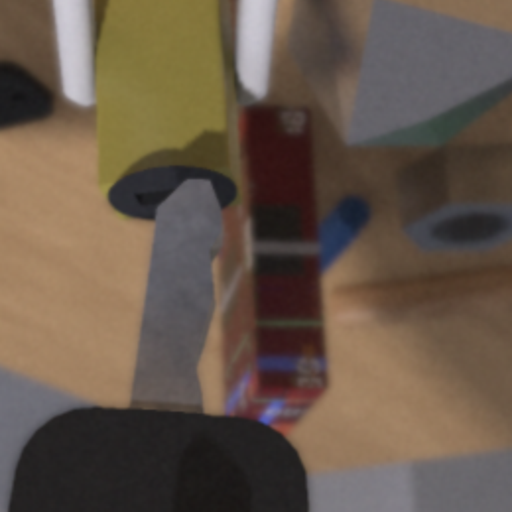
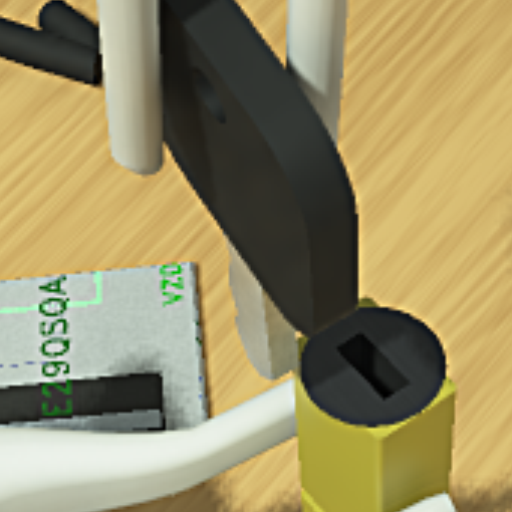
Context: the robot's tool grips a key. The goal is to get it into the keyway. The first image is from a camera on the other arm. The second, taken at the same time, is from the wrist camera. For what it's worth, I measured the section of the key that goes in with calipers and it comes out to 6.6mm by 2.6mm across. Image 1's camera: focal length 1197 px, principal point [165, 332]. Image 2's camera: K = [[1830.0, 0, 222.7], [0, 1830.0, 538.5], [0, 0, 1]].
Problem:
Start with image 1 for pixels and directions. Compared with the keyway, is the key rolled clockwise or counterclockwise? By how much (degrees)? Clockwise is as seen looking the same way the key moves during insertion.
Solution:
Clockwise, 5 degrees
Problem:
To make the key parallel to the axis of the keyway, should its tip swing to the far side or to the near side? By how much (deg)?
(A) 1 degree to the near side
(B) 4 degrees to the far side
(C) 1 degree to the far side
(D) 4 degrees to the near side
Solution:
D
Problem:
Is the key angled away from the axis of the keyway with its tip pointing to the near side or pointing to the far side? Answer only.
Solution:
Far side
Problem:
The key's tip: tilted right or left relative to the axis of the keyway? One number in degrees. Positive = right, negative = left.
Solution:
9
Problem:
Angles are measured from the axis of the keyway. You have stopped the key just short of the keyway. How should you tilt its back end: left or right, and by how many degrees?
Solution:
Right, 9°
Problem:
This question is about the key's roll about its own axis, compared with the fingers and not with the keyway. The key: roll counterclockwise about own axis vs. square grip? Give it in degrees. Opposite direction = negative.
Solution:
31
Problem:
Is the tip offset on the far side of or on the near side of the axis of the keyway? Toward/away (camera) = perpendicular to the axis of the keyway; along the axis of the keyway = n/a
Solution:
Near side
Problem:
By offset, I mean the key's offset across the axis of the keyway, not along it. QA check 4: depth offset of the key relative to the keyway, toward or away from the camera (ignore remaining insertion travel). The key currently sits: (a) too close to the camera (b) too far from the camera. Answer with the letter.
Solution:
a
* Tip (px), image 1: [199, 186]
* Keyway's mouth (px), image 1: [172, 195]
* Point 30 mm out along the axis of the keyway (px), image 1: [186, 503]
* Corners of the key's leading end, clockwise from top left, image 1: [187, 179], [209, 179], [212, 194], [190, 193]
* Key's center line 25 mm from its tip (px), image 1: [165, 455]
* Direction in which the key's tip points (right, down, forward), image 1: [0.12, -0.92, 0.38]
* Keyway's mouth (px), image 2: [372, 365]
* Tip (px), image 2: [266, 359]
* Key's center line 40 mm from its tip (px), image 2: [233, 87]
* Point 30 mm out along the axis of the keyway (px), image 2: [371, 122]
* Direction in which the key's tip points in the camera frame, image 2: [0.07, 0.34, 0.94]
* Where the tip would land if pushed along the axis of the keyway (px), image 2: [268, 382]
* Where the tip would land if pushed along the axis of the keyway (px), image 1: [198, 152]
